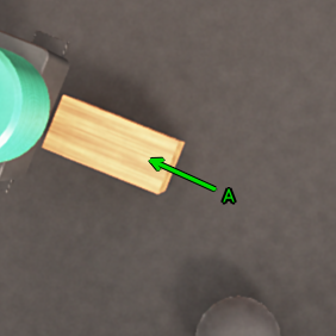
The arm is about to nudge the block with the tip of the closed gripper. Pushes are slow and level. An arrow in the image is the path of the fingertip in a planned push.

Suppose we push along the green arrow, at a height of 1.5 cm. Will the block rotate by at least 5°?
No.
